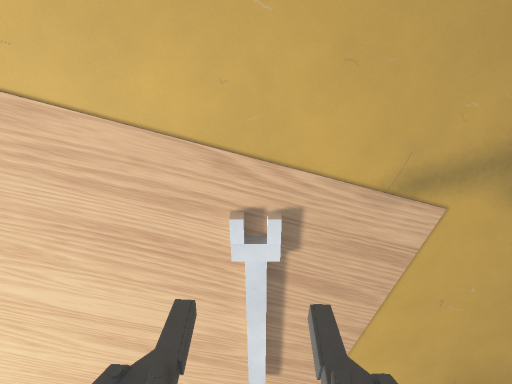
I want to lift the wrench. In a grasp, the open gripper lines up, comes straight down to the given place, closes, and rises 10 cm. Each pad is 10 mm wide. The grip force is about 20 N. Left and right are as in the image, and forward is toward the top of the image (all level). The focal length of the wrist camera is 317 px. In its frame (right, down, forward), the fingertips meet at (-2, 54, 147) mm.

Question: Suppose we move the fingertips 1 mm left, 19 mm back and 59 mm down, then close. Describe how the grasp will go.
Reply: It's held firmly, and lifts cleanly.

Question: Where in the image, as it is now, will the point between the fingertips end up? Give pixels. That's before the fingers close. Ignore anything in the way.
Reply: (253, 255)

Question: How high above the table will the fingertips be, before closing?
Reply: 2 mm

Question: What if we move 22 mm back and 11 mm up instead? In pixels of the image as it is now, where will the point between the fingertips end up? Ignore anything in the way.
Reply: (251, 361)

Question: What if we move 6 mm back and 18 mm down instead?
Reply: (253, 289)
